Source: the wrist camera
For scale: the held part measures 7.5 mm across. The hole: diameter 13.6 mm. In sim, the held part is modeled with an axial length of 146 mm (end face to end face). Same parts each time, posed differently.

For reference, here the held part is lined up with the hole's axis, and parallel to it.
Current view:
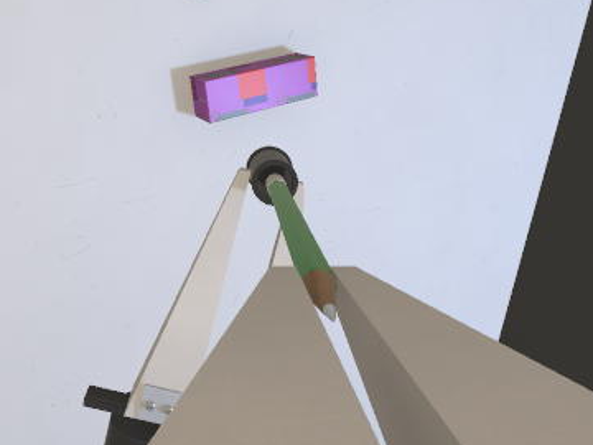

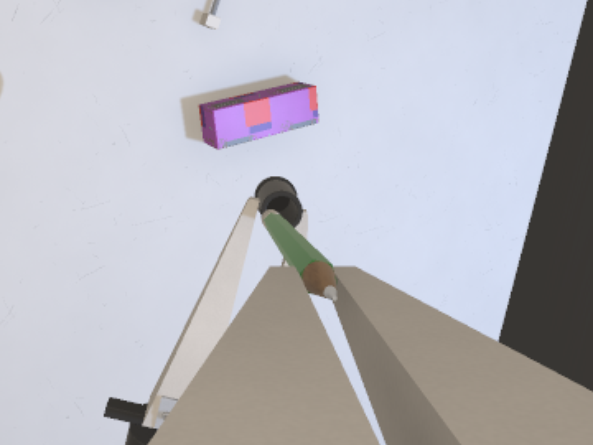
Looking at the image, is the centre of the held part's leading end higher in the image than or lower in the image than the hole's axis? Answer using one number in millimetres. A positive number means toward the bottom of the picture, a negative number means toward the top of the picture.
-1.8

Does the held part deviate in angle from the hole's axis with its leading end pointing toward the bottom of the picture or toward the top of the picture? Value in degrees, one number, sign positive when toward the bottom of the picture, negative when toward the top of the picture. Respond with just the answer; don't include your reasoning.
6

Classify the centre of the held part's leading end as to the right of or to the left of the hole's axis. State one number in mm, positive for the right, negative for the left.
-6.3

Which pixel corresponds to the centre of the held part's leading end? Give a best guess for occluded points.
(270, 218)

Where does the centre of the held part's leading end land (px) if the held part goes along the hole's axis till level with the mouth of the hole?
(267, 207)

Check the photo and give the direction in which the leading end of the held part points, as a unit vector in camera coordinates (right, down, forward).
[-0.02, 0.04, 1.00]

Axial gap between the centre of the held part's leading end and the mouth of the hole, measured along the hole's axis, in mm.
Unclear when looking along the axis: roughly 2 to 30 mm. A side view would settle it.

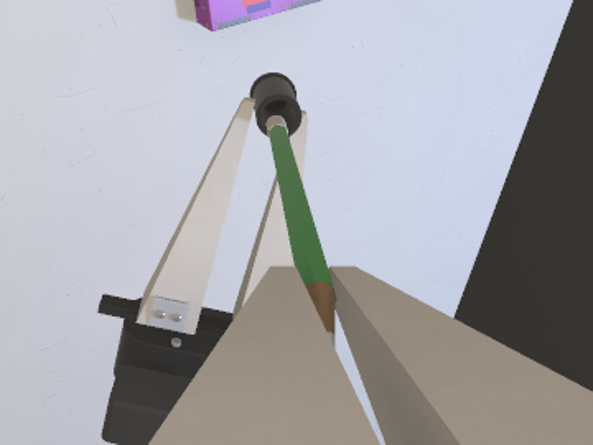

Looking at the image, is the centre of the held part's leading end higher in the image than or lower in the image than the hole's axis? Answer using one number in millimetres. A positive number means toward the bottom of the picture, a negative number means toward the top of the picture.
0.7

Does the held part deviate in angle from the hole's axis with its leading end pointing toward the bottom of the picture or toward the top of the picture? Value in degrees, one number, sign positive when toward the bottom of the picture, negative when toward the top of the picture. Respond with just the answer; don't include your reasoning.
0

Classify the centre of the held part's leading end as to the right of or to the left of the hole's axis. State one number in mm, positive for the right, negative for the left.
-1.8

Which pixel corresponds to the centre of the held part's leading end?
(275, 123)

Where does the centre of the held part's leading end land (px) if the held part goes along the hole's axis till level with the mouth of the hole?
(274, 118)

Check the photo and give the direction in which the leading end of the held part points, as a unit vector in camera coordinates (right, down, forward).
[0.00, -0.28, 0.96]

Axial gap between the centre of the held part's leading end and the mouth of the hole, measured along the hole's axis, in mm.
Unclear when looking along the axis: roughly 0 to 12 mm. A side view would settle it.

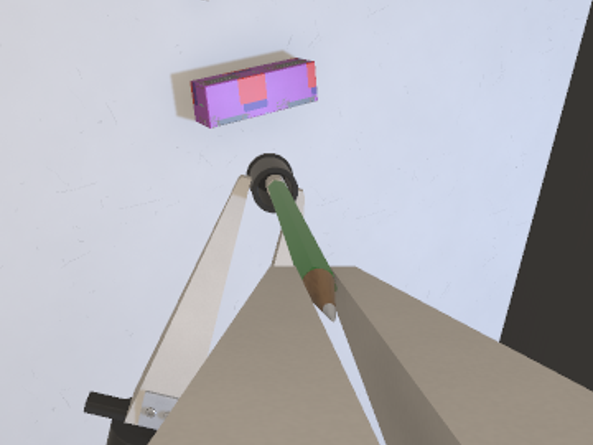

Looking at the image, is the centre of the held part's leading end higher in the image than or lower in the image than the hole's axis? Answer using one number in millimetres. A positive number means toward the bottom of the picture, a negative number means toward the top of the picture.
-3.0

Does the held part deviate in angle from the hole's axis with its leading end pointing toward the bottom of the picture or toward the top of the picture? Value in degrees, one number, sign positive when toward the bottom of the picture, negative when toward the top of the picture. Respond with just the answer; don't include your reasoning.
0

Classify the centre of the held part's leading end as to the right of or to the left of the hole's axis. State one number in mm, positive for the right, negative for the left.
-0.2

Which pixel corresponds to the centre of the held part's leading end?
(274, 183)

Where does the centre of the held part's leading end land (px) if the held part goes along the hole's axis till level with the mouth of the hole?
(274, 183)

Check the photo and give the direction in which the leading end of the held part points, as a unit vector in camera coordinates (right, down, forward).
[0.00, -0.07, 1.00]

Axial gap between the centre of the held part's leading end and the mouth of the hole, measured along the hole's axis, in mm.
Unclear when looking along the axis: roughly 0 to 5 mm. A side view would settle it.

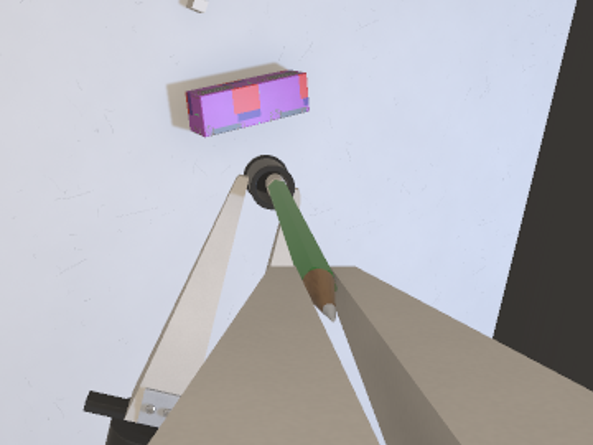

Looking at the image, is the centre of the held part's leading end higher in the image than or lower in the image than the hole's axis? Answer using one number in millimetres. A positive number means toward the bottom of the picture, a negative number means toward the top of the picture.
-3.1

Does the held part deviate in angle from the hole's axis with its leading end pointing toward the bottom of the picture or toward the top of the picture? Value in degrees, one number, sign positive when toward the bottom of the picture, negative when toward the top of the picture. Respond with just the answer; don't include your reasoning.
-2

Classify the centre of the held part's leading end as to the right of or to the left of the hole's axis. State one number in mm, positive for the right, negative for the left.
0.1

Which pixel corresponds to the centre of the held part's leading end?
(274, 182)

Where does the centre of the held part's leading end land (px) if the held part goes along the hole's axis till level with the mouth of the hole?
(272, 180)

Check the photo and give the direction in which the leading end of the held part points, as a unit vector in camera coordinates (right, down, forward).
[0.00, -0.08, 1.00]

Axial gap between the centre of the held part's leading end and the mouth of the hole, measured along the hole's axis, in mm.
Unclear when looking along the axis: roughly 0 to 14 mm. A side view would settle it.

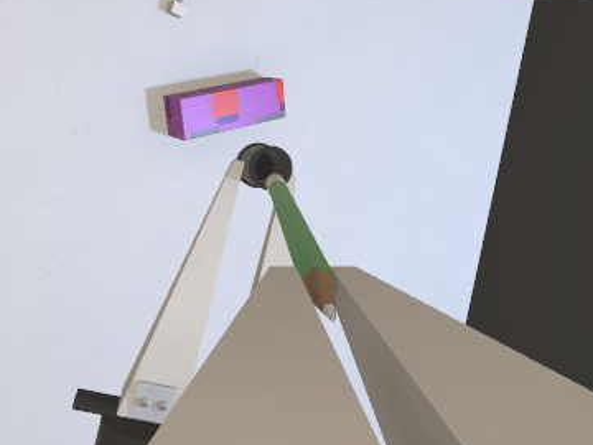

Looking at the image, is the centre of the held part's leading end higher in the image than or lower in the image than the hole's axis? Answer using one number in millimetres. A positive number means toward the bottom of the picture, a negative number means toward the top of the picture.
5.4

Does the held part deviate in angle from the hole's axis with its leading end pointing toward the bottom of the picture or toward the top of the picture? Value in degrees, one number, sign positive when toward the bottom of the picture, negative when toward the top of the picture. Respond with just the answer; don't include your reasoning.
-5

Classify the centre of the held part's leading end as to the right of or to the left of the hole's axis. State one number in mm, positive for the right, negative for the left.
-0.2

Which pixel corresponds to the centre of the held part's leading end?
(274, 182)

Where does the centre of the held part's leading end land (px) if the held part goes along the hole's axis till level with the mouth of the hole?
(270, 181)

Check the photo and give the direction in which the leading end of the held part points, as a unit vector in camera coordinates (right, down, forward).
[0.00, -0.08, 1.00]

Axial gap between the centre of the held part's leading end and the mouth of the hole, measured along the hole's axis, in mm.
Unclear when looking along the axis: roughly 0 to 16 mm. A side view would settle it.
